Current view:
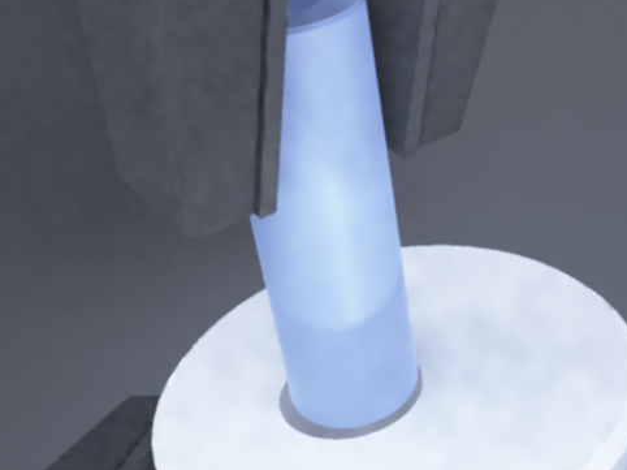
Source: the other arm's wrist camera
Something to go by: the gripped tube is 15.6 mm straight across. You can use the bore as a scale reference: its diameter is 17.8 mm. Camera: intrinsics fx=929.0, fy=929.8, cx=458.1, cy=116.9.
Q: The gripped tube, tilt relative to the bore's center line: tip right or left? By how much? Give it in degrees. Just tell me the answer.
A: Right, 1°
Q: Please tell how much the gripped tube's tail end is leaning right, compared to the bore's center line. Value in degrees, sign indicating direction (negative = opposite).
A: -1
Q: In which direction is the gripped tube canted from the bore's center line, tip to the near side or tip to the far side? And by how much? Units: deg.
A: Far side, 5°
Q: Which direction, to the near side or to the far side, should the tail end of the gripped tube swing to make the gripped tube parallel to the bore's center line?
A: Far side
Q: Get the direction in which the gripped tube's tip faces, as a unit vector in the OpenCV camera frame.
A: [0.09, 0.88, 0.46]
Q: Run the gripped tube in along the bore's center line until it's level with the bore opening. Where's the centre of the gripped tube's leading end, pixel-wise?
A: [356, 390]
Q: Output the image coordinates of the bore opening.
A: [351, 389]
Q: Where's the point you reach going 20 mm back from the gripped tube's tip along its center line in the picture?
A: [329, 245]
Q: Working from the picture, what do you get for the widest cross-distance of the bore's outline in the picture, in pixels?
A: 146 px
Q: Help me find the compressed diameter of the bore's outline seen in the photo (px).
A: 90 px
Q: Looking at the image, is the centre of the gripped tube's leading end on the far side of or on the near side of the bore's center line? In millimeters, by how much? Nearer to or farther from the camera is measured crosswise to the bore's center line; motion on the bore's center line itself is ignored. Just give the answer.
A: Near side, 0.5 mm
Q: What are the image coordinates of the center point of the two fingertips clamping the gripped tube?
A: [303, 156]
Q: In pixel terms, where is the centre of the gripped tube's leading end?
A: [354, 379]
